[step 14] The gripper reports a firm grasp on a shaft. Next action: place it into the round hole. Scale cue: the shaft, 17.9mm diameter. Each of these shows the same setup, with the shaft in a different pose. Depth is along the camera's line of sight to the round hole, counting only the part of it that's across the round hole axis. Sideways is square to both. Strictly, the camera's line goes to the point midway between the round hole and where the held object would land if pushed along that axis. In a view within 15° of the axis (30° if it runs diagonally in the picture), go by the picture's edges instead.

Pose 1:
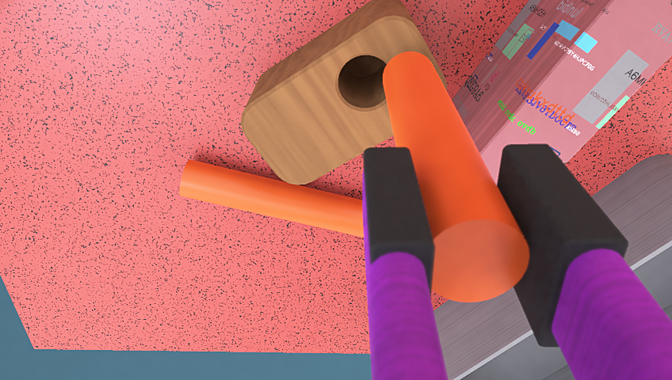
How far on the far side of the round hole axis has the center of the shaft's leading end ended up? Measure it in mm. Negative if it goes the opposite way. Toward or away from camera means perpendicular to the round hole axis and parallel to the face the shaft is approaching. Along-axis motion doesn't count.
-0.4
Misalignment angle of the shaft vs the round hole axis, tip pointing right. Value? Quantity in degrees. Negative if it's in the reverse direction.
0
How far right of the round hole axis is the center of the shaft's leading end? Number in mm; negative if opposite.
15.1
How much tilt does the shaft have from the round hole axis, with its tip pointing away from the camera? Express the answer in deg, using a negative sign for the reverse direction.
0
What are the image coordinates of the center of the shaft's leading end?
(408, 77)
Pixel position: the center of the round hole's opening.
(365, 83)

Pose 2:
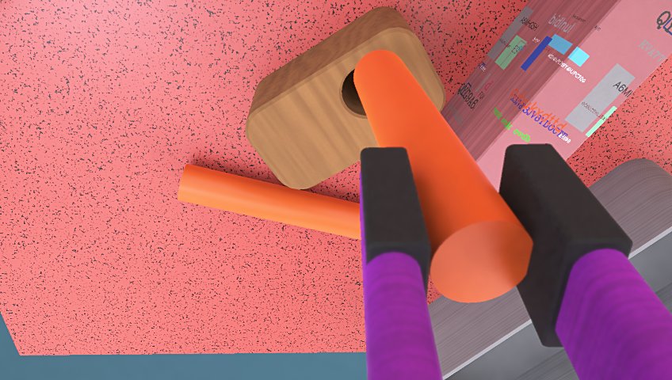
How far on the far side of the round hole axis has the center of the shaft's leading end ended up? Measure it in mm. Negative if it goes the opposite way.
-8.5
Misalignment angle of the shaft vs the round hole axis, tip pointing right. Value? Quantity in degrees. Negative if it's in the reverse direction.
-3
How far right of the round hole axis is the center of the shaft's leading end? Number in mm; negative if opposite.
5.4
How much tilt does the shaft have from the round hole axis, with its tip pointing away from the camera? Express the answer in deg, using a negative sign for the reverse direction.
-1
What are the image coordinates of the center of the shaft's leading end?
(379, 76)
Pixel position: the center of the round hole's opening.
(368, 91)

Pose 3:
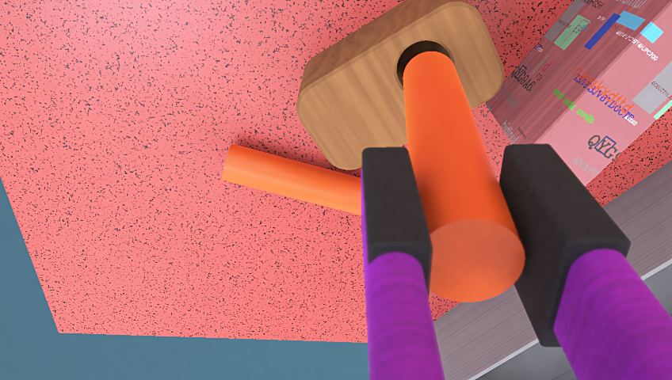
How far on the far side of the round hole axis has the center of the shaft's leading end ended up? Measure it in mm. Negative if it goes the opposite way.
-0.4
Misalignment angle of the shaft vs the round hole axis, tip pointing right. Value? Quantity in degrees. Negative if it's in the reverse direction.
4
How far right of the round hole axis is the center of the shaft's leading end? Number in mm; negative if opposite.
0.4
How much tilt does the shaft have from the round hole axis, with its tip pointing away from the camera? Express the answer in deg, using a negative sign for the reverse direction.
2
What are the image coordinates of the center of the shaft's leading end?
(429, 77)
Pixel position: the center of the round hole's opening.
(424, 68)

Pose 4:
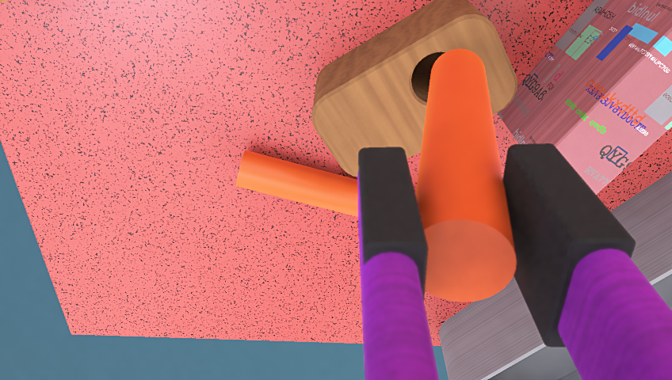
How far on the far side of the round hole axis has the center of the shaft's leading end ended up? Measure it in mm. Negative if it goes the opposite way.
-3.1
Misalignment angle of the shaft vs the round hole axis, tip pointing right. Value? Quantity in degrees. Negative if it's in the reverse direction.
9
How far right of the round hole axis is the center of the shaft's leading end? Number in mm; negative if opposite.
6.3
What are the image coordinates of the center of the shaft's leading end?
(457, 75)
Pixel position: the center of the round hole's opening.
(438, 79)

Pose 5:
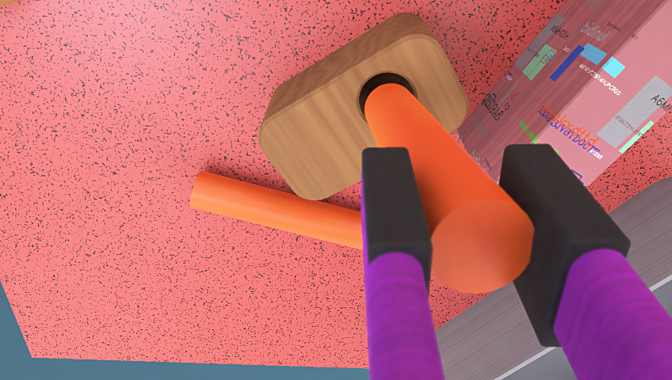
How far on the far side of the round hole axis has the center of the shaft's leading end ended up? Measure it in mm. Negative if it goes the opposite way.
2.1
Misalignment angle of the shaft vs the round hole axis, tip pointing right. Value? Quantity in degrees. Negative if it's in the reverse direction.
-6
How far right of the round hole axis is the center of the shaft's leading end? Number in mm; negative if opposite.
0.4
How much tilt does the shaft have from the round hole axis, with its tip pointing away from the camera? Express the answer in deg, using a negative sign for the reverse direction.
6
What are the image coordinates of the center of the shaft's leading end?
(389, 108)
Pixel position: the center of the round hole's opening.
(386, 100)

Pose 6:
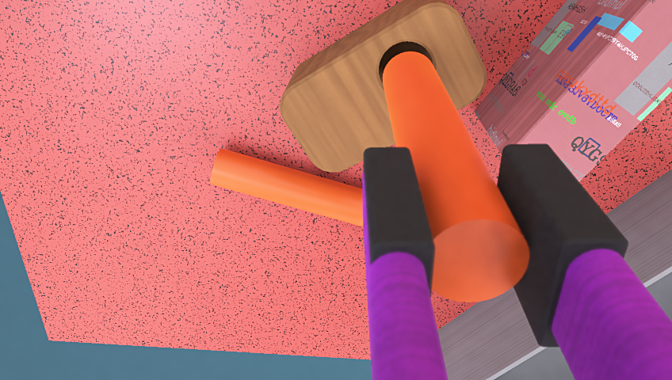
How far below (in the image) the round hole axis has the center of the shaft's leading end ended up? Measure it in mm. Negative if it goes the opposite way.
-0.2
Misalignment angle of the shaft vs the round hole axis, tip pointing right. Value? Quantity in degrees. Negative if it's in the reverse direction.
-2
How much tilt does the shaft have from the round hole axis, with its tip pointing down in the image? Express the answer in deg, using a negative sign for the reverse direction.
-3
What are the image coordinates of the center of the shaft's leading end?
(408, 77)
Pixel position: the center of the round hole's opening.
(406, 69)

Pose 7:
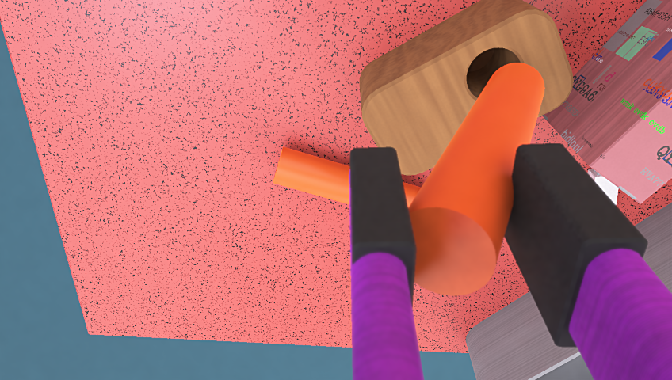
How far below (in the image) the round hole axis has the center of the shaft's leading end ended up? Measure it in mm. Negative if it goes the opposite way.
-0.6
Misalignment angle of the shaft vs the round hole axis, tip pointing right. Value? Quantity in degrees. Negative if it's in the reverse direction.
24
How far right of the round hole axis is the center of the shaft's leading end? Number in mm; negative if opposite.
2.3
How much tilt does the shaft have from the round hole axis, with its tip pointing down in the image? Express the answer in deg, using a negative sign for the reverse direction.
1
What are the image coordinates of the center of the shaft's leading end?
(515, 89)
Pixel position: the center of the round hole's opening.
(494, 75)

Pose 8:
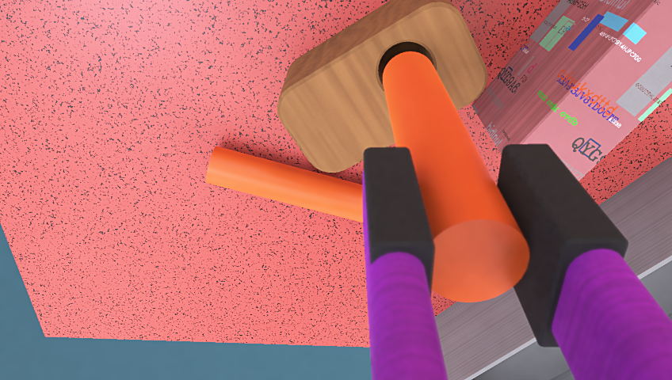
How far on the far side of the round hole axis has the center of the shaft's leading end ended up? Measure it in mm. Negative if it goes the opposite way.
0.0
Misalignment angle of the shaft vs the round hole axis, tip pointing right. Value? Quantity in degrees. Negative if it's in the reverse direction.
0
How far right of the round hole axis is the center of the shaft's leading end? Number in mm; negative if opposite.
0.0
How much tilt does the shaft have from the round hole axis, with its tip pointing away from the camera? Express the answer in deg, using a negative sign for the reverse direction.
0
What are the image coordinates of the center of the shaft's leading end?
(408, 77)
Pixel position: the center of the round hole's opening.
(406, 70)
